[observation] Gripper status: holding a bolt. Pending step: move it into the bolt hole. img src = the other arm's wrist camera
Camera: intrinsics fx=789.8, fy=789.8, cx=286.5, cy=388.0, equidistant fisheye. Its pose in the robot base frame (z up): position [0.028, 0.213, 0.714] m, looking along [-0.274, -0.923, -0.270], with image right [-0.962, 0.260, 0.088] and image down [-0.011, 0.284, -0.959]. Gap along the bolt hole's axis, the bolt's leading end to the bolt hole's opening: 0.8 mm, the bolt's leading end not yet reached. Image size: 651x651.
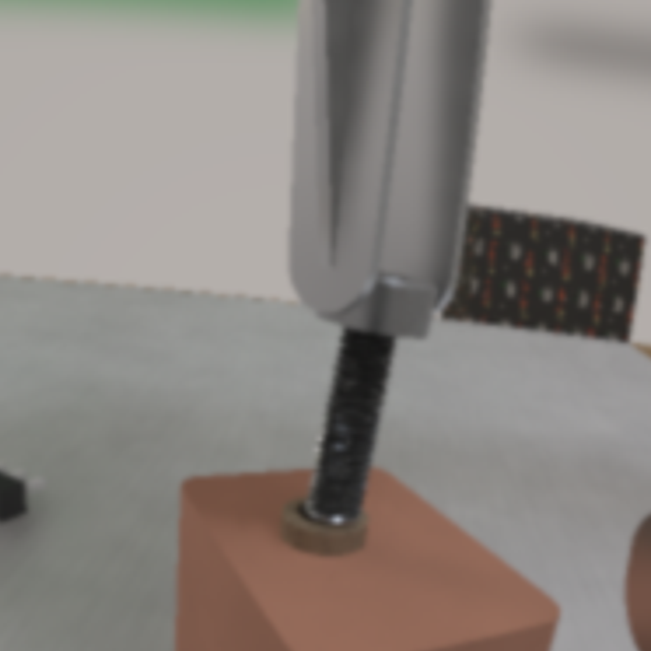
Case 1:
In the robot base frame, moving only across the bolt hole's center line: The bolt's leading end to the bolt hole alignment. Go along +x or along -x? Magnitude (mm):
+x, 0.6 mm
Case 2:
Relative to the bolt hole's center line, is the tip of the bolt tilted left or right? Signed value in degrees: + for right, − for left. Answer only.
-5
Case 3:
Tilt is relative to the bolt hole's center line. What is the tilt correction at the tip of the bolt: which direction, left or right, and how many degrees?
Right, 5°
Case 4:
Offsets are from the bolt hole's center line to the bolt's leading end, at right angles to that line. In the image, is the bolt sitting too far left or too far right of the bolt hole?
Right
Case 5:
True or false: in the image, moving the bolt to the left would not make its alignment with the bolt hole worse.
True
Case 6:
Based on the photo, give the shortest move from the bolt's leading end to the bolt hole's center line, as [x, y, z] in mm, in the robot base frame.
[0.6, -2.4, 0.0]
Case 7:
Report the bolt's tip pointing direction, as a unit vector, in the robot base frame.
[0.10, 0.04, -0.99]
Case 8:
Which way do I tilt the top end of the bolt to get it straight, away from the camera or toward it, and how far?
Toward the camera, 4 degrees
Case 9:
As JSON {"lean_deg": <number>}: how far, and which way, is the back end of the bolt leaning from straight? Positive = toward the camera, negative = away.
{"lean_deg": -4}
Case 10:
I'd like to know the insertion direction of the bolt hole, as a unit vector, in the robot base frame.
[0.00, 0.00, -1.00]
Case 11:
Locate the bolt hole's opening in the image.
(325, 512)
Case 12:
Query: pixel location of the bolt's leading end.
(332, 513)
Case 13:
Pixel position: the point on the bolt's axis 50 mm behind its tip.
(381, 273)
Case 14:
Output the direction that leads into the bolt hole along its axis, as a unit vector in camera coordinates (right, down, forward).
[-0.09, 0.96, 0.27]
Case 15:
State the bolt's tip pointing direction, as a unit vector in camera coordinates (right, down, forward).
[-0.18, 0.96, 0.21]
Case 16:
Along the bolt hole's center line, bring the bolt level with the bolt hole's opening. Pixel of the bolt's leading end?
(331, 517)
